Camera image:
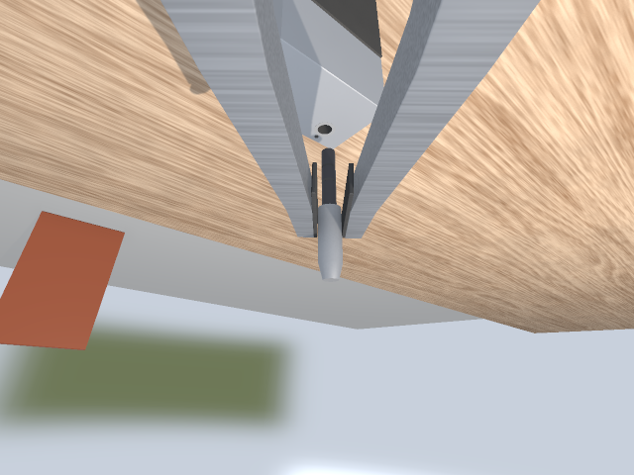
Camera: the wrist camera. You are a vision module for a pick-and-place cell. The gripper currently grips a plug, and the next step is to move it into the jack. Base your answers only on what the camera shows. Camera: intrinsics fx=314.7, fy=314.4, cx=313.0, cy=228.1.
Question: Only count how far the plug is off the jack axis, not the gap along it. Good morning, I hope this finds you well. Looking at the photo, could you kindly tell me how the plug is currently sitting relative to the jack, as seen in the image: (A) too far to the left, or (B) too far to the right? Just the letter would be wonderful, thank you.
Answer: B
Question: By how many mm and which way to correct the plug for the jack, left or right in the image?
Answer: 1.3 mm left
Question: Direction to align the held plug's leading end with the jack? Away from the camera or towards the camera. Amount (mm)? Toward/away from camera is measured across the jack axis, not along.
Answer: towards, 2.7 mm
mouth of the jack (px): (324, 129)
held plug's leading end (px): (328, 150)
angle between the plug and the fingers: 90 degrees
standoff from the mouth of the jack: 10.0 mm
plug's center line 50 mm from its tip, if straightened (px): (330, 253)
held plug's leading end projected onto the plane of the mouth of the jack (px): (327, 133)
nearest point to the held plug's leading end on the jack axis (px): (325, 147)
